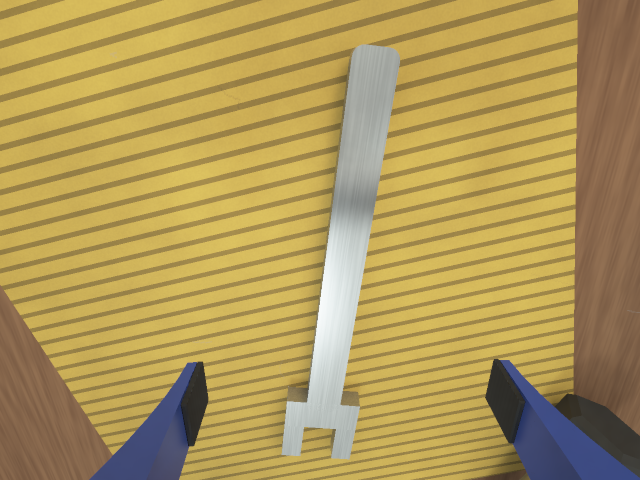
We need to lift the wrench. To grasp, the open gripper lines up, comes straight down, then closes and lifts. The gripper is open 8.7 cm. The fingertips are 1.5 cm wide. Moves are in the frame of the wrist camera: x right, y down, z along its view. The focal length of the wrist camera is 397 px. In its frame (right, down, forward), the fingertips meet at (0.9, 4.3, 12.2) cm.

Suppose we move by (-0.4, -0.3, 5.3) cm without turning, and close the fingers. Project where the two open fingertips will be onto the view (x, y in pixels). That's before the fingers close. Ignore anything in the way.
(231, 330) and (428, 329)

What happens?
The fingers miss it, and close on air.

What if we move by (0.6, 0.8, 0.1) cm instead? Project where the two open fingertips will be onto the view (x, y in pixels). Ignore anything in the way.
(225, 403) and (504, 401)

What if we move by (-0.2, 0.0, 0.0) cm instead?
(201, 380) and (483, 378)

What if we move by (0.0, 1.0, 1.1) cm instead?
(215, 398) and (474, 395)
